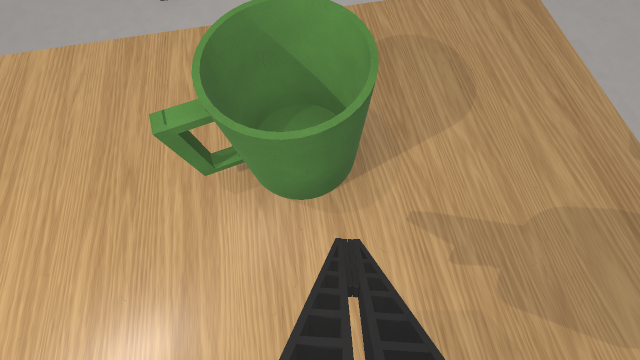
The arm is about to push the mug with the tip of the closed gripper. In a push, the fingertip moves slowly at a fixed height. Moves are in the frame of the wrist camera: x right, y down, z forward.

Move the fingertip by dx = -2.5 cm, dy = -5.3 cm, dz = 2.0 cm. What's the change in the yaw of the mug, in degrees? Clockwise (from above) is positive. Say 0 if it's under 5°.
0
